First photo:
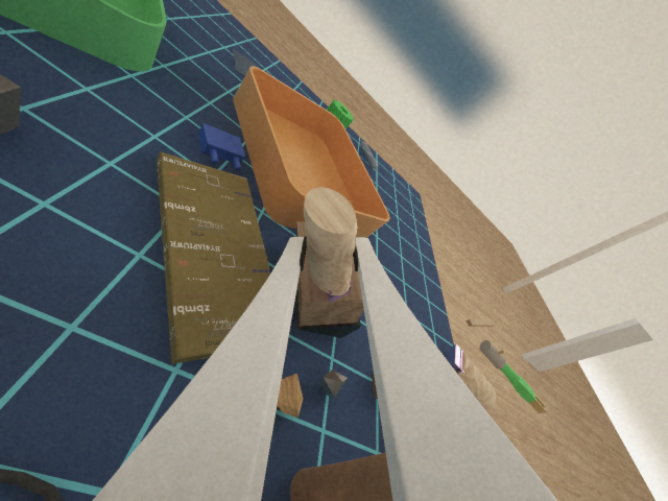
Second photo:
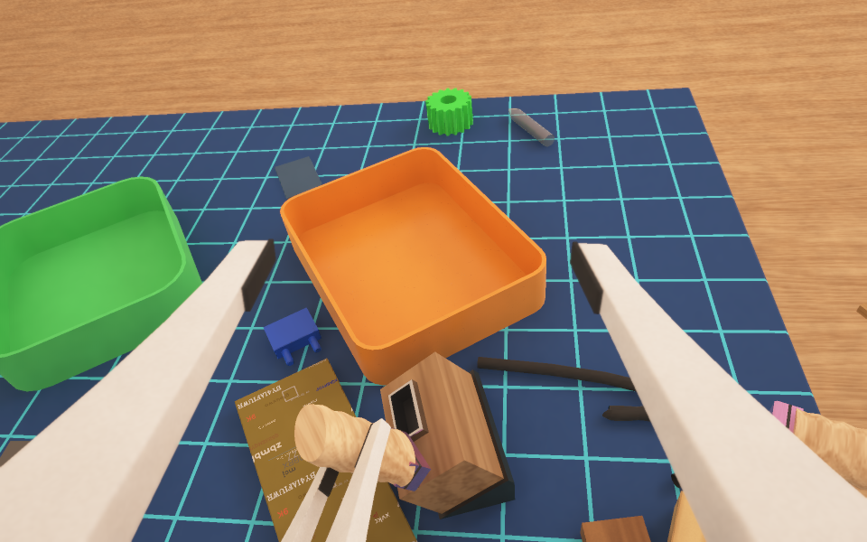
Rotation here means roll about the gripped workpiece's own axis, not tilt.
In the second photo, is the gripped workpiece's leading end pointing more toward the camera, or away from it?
away
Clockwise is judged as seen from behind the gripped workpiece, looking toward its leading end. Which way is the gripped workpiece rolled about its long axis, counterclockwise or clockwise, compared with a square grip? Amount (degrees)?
counterclockwise, 28 deg
